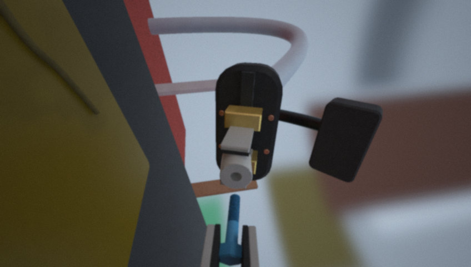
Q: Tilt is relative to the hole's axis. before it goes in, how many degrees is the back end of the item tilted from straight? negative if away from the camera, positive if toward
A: -6°
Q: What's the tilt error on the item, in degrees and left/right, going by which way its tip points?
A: 3° right
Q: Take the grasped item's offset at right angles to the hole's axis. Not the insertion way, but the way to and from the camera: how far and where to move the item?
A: 3.4 mm closer to the camera
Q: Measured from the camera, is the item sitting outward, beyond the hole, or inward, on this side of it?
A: Outward
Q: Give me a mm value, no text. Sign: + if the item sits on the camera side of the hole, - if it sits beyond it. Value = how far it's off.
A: -3.4
